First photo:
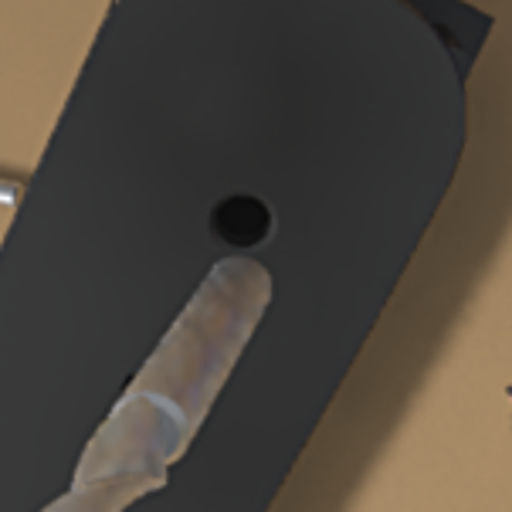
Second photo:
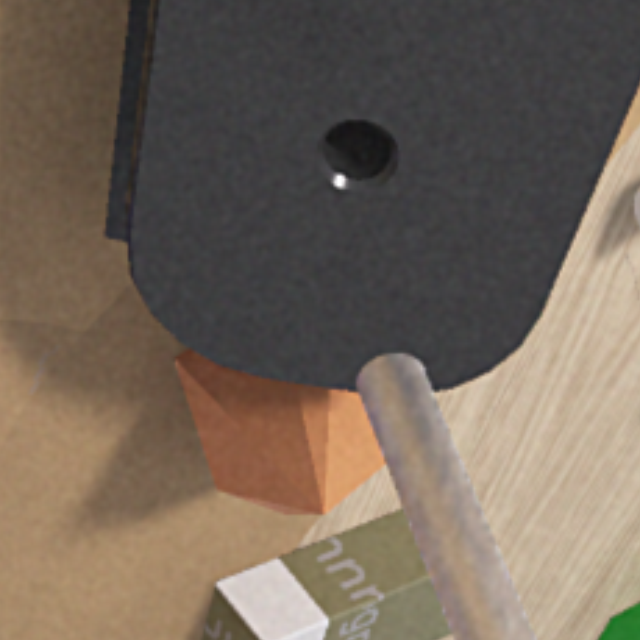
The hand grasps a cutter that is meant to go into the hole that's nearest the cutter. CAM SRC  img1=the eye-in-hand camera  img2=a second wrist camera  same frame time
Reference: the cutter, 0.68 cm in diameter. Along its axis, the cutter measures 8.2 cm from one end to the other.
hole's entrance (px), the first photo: x=242, y=223
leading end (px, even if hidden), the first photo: x=241, y=284
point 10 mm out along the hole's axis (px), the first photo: x=241, y=251
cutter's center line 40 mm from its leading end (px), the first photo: x=136, y=449
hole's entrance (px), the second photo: x=358, y=156
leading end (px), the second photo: x=388, y=375
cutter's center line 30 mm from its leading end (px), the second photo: x=485, y=616
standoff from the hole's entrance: 0.0283 m
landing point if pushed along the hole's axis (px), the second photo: x=362, y=181
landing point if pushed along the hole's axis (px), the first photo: x=245, y=199

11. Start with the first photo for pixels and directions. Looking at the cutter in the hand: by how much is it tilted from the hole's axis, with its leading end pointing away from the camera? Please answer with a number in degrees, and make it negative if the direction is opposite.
+1.9

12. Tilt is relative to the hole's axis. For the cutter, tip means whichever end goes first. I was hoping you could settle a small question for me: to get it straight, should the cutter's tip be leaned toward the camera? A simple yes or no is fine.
Yes

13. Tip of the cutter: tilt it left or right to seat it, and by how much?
Left by 10.7°

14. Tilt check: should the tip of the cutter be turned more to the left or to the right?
left

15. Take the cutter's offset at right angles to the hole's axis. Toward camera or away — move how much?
3.1 mm away from the camera.
